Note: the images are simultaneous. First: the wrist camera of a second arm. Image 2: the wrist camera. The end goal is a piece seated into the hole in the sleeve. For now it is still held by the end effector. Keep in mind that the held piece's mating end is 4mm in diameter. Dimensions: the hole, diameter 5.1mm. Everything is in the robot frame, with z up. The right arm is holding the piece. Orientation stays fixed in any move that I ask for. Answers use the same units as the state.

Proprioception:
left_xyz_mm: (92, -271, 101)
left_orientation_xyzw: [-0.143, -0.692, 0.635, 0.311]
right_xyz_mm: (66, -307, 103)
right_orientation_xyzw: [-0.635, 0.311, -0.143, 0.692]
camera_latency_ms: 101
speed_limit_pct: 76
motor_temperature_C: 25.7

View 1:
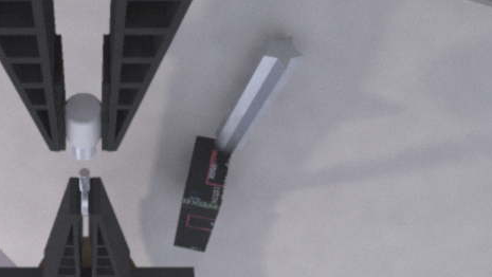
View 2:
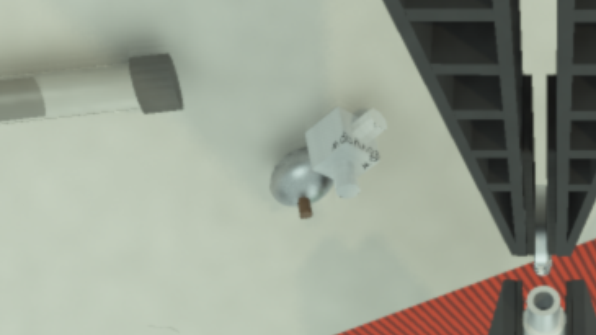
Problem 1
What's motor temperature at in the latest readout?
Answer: 25.7 C
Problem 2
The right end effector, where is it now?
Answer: (66, -307, 103)
